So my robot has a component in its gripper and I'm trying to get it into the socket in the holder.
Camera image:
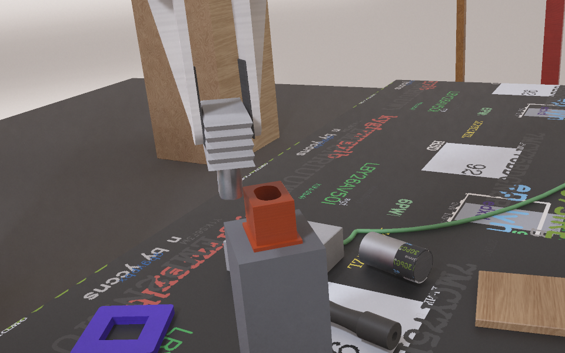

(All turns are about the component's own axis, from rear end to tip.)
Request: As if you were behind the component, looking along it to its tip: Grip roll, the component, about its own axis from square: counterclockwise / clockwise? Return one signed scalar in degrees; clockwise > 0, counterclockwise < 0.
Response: 3
